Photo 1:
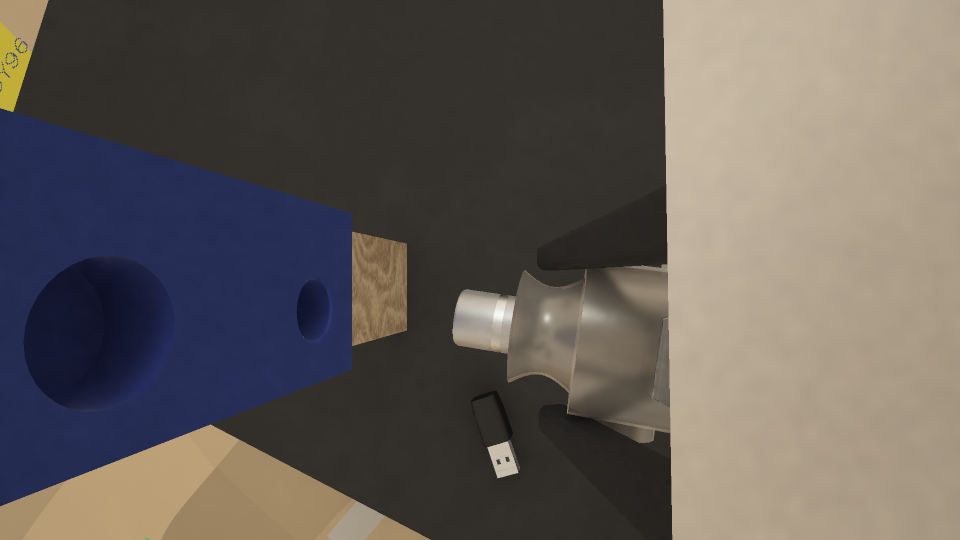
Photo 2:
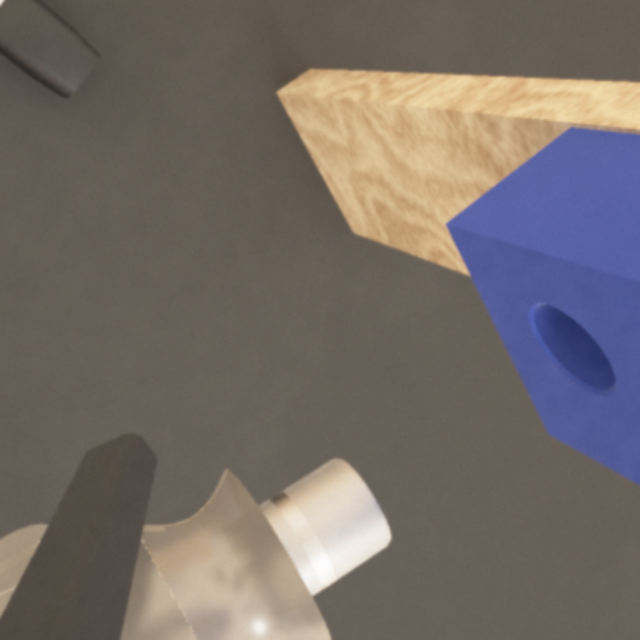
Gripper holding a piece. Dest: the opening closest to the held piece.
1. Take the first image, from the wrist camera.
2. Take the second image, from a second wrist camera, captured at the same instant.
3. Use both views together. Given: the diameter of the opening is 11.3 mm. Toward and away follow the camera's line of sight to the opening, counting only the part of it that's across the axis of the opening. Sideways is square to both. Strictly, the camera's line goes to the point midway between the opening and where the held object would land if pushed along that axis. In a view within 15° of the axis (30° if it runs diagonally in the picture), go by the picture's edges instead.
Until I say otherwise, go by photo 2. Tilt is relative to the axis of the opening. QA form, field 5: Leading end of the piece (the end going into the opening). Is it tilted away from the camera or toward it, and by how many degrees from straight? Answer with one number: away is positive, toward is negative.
5°
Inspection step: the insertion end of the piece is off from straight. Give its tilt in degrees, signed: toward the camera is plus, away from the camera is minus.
-5°
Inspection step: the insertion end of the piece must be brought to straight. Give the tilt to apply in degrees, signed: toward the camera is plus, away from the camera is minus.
5°
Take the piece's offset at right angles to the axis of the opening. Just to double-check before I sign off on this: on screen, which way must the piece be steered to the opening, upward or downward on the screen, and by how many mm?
Downward, 1.9 mm
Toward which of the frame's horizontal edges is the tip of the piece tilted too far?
Toward the bottom edge
